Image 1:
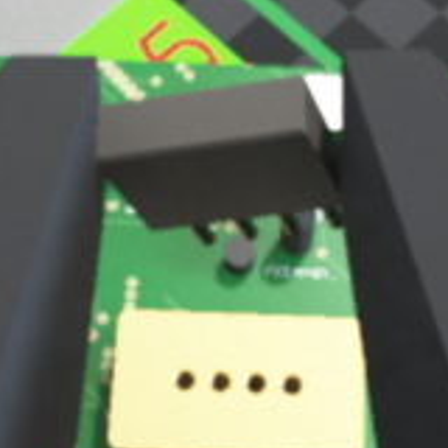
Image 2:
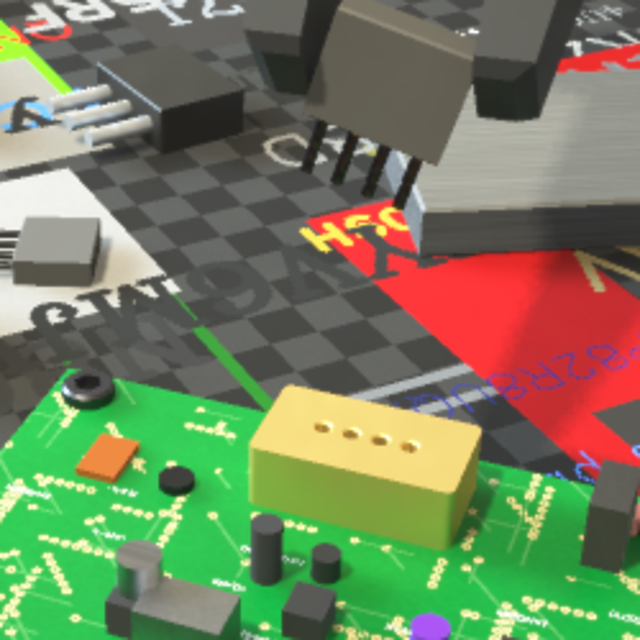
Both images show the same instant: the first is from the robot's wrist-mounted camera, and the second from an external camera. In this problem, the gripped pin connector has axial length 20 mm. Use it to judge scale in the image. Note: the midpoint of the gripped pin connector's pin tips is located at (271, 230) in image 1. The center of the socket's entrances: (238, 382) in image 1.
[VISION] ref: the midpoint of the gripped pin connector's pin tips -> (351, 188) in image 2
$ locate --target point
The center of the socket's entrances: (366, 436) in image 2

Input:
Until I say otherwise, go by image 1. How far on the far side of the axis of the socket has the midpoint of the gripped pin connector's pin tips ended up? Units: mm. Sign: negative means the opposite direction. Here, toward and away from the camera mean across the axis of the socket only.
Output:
2.3
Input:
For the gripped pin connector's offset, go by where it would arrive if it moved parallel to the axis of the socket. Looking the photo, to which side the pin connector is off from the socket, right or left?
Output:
Right
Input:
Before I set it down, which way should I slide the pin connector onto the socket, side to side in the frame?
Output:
Left
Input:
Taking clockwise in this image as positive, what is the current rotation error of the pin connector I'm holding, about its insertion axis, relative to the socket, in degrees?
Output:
-4°
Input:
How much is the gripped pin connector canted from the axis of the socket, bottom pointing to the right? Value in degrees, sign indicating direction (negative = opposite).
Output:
16
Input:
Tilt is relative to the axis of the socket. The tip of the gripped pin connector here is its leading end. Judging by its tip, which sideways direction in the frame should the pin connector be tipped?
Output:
Left
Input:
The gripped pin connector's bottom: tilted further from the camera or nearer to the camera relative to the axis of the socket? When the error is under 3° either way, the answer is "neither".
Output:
neither
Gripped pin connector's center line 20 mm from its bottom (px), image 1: (197, 118)
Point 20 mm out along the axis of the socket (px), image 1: (238, 313)
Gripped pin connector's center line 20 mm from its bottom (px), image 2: (413, 25)
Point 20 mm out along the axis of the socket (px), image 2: (374, 289)
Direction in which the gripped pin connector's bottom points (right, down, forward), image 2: [-0.22, 0.77, 0.59]
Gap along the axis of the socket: 33.3 mm
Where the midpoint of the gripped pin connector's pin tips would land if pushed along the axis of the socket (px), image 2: (339, 442)
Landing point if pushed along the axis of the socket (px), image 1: (264, 360)
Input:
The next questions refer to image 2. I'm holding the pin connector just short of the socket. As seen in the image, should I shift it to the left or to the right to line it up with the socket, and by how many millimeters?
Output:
To the right, 3.0 mm
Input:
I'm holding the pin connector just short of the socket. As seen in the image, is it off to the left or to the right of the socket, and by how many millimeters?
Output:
To the left, 3.0 mm
